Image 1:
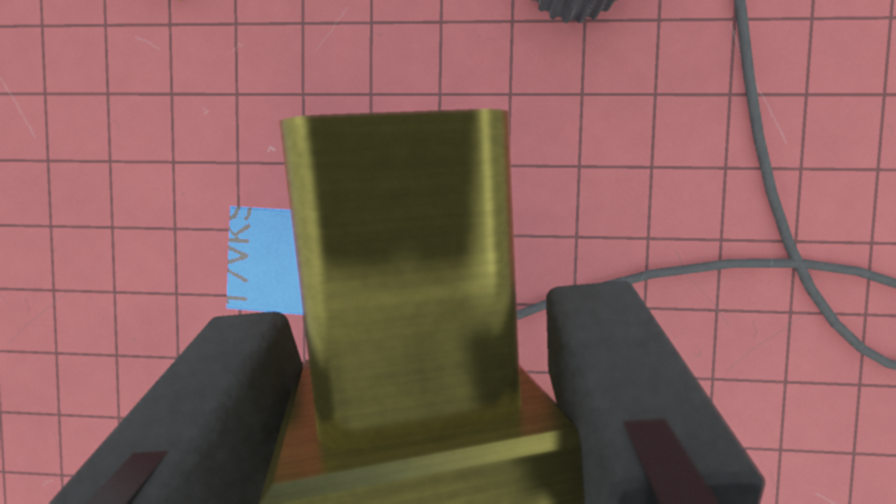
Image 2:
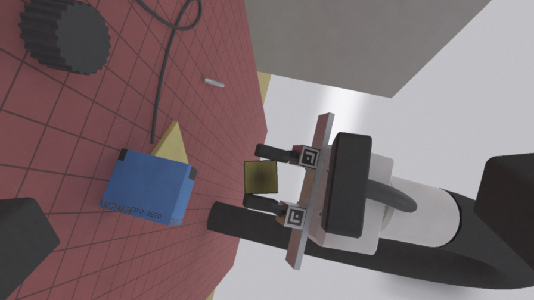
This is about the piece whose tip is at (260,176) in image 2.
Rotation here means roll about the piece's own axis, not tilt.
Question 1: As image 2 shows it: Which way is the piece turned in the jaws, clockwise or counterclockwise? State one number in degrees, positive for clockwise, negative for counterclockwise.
-15
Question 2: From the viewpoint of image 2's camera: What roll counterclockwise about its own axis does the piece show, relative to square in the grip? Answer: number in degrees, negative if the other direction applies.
15
